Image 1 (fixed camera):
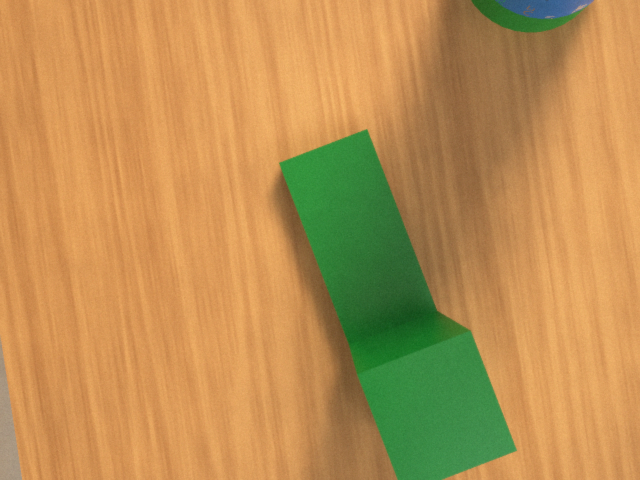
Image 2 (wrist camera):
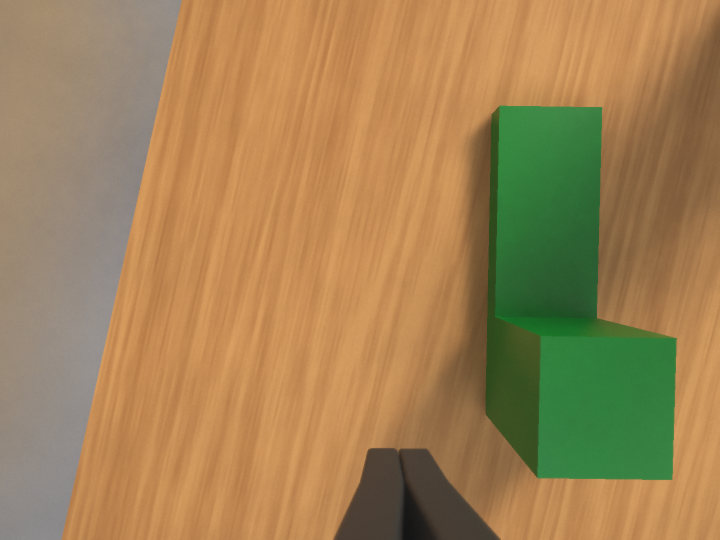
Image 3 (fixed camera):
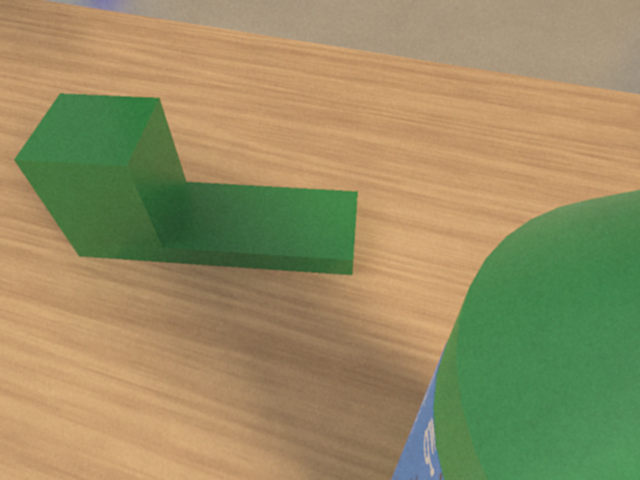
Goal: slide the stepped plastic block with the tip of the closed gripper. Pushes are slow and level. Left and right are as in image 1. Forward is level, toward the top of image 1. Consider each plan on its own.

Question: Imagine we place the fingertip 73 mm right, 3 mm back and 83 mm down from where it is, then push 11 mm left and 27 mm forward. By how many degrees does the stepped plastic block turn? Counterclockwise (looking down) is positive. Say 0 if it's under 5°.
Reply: 0

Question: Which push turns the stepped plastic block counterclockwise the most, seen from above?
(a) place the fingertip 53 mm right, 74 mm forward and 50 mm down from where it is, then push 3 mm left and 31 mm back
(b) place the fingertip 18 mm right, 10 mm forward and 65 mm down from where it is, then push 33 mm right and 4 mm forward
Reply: (b)

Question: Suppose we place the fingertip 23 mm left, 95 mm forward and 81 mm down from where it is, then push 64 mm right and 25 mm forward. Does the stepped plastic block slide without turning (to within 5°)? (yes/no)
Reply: no

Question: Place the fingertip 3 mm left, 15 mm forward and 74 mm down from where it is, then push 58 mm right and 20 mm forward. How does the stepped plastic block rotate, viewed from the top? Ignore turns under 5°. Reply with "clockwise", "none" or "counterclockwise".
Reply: counterclockwise

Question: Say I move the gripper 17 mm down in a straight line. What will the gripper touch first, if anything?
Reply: Nothing

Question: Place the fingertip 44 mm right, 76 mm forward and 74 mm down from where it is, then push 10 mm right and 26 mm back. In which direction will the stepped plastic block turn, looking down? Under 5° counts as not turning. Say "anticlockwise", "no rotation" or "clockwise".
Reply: no rotation

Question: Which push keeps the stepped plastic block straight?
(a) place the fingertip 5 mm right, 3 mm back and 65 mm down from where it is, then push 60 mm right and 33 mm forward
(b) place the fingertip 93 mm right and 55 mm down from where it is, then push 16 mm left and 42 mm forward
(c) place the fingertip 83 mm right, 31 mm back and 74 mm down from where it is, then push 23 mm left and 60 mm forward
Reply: (c)

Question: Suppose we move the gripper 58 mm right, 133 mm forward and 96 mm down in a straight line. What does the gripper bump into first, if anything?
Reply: The stepped plastic block

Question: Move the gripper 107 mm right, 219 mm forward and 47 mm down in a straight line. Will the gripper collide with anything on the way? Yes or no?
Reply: Yes
